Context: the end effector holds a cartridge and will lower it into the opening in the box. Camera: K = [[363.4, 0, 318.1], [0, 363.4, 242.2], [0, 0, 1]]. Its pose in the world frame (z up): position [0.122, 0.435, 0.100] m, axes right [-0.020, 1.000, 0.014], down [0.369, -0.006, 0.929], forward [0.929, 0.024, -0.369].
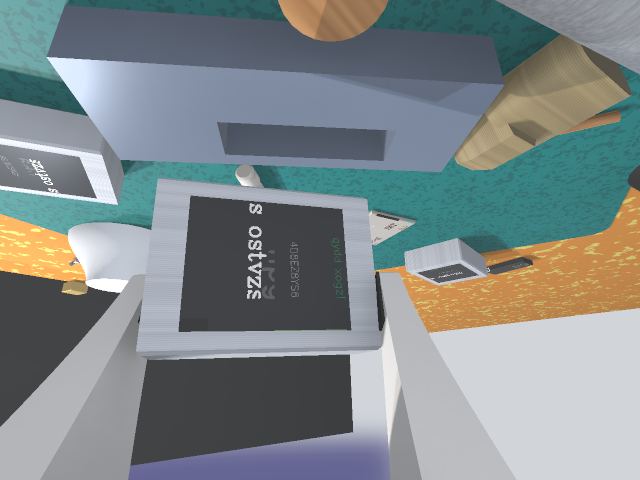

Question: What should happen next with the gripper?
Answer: Twist the cartridge 11.1 deg counterclockwise, as seen from its back end. Move the cartridge 12.9 mm right and 8.5 mm away from the camera. Then guide it straight in.
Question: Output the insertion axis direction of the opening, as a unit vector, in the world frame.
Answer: [0.00, 0.00, -1.00]
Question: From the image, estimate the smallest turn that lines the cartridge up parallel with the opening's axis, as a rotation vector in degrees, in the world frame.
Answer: [2, -1, 0]
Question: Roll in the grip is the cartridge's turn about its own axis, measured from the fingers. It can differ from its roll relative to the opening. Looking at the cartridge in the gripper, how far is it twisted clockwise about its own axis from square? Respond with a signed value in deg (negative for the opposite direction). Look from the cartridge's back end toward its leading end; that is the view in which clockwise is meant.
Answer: 16.7
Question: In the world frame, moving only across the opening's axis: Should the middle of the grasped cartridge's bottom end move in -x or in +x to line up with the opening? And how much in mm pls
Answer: +x, 9.3 mm
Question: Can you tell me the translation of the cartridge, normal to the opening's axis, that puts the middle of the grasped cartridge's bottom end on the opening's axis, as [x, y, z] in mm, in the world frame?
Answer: [9.3, 12.3, 0.0]
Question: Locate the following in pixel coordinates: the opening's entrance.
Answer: [307, 143]
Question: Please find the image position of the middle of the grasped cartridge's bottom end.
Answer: [266, 200]
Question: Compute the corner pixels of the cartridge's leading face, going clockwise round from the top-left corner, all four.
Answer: [162, 177], [362, 197], [346, 217], [167, 202]
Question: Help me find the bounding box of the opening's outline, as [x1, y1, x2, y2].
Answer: [216, 122, 396, 160]
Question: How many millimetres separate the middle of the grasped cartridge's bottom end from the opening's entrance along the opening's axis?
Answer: 27.8 mm
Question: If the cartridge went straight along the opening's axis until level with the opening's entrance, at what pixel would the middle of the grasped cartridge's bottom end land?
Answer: [269, 125]
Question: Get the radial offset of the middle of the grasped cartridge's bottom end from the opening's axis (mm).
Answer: 15.5 mm
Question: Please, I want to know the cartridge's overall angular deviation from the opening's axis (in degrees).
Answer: 2.1 deg
